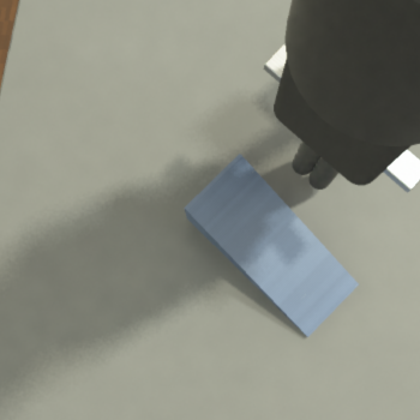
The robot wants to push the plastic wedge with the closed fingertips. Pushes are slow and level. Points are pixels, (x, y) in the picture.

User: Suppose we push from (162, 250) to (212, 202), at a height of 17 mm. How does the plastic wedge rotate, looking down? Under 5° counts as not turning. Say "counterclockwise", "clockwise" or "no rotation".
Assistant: clockwise
